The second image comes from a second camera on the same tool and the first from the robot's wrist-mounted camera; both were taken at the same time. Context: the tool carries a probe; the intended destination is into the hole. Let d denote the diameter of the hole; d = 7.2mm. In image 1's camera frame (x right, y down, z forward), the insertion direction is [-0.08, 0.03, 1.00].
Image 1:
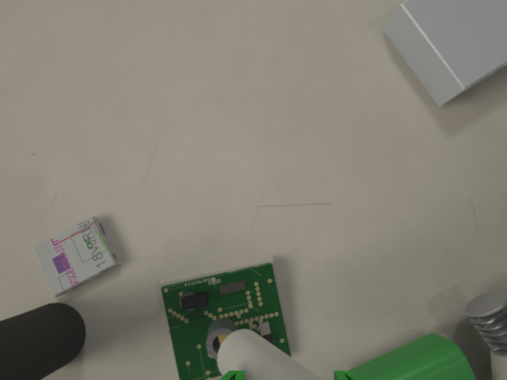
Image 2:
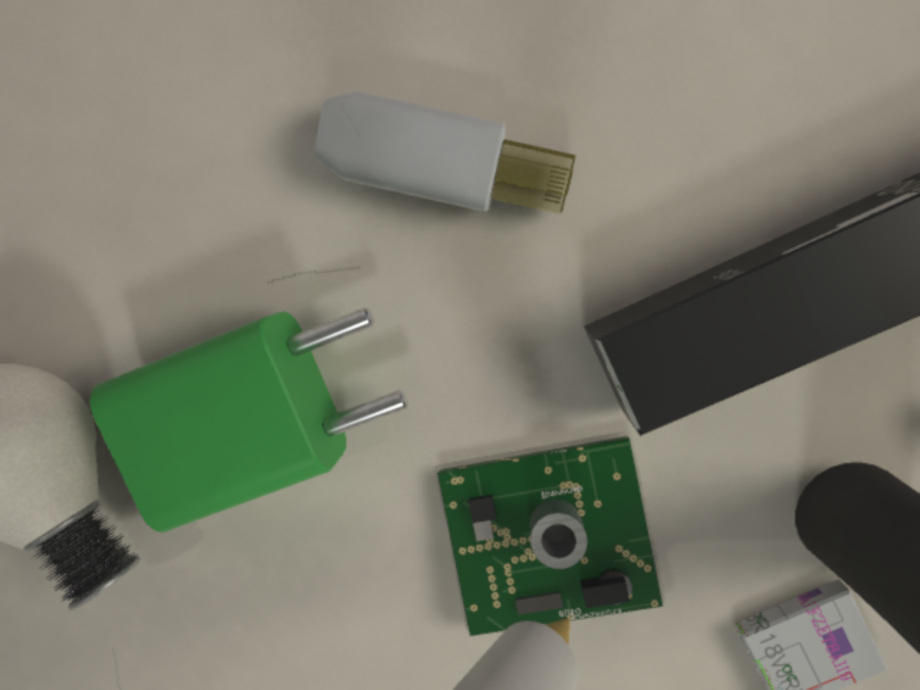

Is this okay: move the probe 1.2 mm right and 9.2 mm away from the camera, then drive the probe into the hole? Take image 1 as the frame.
No. Tilt the probe's back end 22° left and 3° away from the camera, pivoting on its tip. Then make that move, and push it straight in.
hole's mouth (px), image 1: (222, 344)
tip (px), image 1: (219, 335)
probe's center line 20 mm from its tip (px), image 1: (246, 359)
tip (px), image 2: (567, 619)
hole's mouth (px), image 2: (558, 541)
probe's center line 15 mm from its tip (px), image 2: (539, 658)
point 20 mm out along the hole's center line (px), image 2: (565, 577)
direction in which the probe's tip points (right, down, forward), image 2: [0.45, -0.05, 0.89]
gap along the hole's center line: 16.1 mm
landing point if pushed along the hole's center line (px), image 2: (562, 585)
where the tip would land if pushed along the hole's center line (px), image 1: (220, 318)
